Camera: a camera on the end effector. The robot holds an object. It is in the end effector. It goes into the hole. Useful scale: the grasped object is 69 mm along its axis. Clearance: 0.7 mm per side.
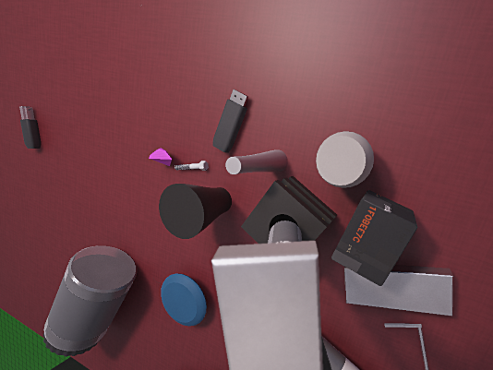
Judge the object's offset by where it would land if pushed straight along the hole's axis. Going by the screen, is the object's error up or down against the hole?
The error is down on the screen.

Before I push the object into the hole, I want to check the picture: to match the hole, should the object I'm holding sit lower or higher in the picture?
higher

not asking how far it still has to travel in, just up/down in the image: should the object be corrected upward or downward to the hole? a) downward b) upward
b

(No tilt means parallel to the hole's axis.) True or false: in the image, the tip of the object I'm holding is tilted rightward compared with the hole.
False

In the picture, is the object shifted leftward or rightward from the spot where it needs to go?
It's shifted rightward.

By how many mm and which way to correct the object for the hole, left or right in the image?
3.7 mm left

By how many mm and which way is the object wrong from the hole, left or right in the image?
3.7 mm right

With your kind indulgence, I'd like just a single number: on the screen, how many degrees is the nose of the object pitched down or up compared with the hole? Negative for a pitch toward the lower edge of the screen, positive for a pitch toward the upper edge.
+6°

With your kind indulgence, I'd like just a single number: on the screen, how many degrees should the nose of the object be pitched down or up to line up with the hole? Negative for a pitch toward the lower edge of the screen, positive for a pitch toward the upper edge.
-6°

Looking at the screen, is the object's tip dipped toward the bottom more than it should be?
No
